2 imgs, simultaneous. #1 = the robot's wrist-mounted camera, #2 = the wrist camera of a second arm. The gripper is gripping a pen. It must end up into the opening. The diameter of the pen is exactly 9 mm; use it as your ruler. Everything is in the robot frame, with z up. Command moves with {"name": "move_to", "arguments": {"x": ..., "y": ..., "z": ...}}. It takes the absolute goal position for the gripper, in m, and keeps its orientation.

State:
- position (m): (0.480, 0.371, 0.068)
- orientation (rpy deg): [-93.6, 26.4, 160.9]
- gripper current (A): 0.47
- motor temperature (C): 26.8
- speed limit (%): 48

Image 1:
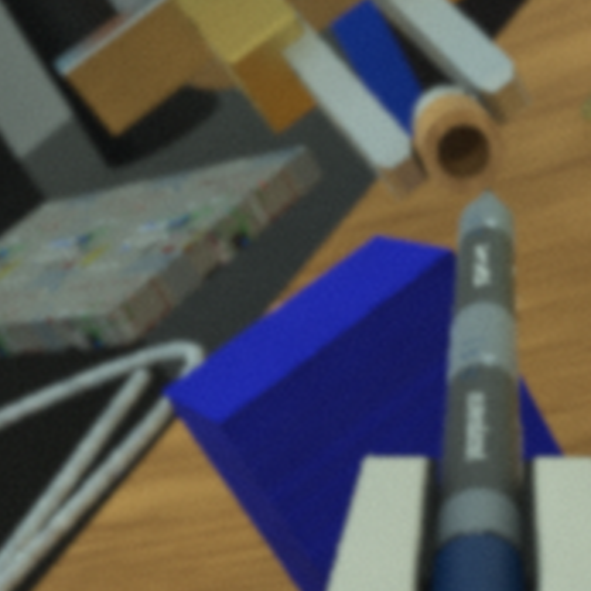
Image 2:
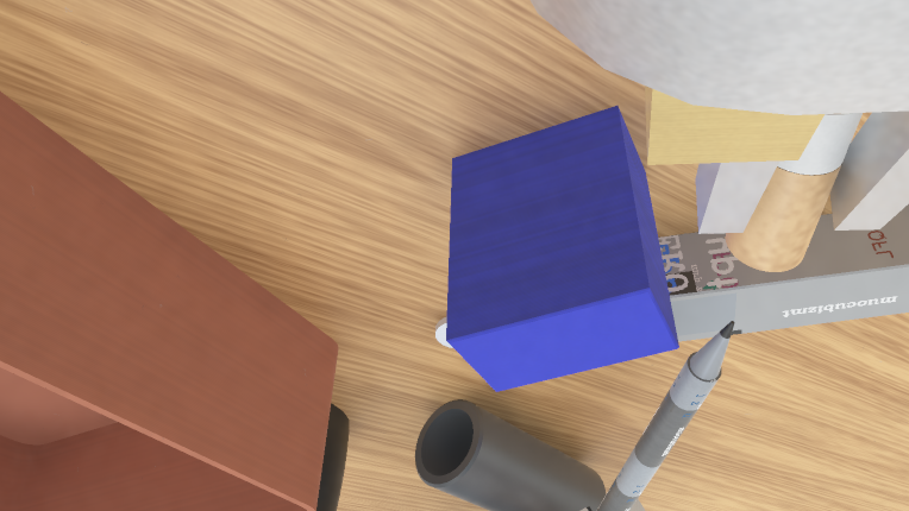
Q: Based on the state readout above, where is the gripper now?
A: (0.480, 0.371, 0.068)
